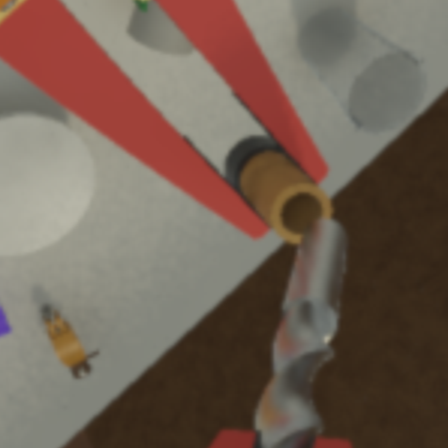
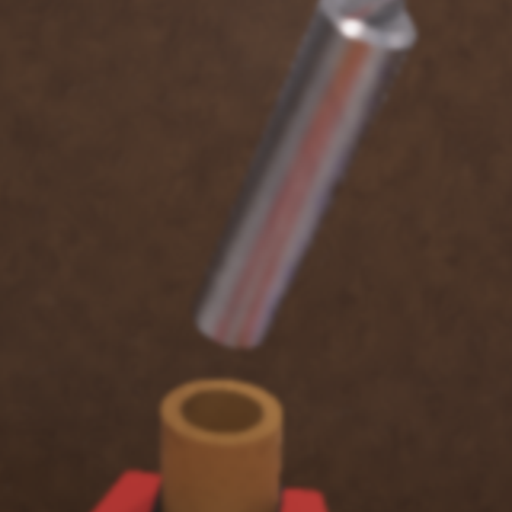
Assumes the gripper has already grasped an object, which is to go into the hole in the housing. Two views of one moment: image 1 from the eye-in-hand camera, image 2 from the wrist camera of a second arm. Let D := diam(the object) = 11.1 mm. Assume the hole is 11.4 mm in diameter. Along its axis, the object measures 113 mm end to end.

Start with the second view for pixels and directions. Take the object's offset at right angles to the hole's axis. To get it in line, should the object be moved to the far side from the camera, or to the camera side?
To the camera side, 2.9 mm.
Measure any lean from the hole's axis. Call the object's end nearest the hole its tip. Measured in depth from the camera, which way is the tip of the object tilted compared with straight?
Away from the camera
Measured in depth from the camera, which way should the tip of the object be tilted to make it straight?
Toward the camera
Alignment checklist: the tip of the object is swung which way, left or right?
left
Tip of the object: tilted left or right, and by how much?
Left by 15°
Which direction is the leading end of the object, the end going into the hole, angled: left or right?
left
